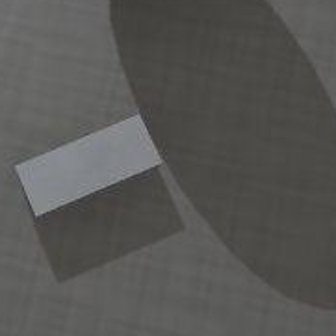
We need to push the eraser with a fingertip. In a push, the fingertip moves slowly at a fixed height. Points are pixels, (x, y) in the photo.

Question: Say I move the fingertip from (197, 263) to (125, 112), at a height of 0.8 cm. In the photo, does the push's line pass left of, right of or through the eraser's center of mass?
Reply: Right of it

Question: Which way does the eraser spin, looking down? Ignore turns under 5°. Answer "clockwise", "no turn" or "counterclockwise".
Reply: counterclockwise
